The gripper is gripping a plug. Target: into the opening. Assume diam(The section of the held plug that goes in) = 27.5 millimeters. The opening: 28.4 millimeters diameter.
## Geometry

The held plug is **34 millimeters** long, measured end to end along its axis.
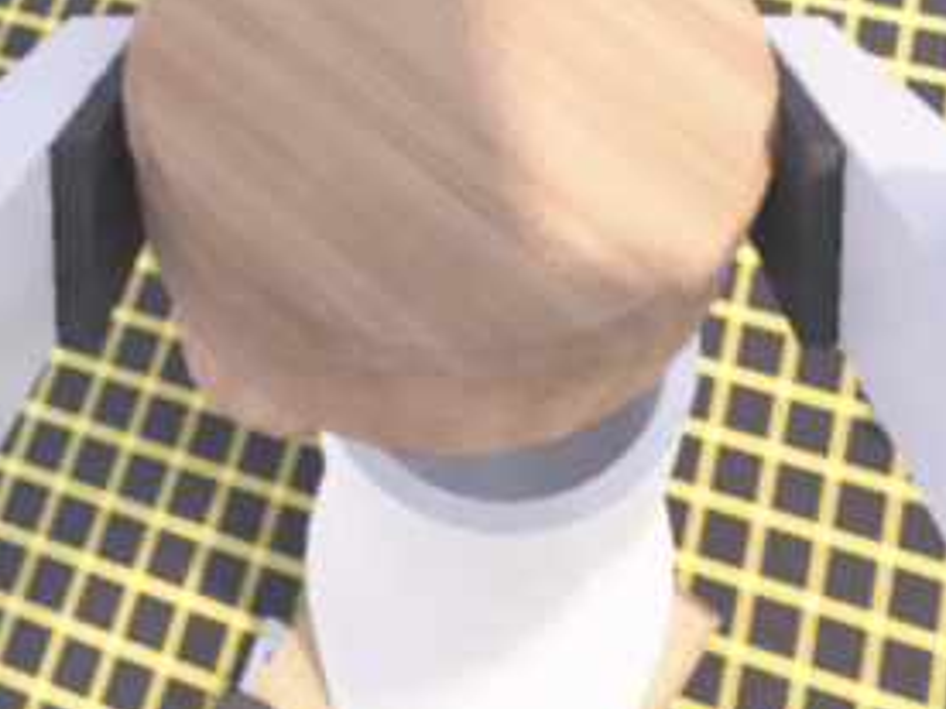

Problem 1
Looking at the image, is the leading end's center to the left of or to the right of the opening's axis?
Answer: left
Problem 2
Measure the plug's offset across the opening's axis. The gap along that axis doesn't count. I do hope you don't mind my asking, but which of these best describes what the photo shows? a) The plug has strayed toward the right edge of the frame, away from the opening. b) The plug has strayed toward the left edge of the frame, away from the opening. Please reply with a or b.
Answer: b
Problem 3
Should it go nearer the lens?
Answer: No
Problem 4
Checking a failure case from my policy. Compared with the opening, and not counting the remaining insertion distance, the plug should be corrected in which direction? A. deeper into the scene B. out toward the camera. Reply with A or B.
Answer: A
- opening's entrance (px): (503, 326)
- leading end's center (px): (423, 303)
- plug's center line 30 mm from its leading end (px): (450, 84)
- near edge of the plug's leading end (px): (417, 455)
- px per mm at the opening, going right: 11.8
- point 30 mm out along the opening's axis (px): (514, 140)
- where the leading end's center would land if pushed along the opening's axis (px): (425, 376)
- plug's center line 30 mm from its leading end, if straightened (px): (416, 84)
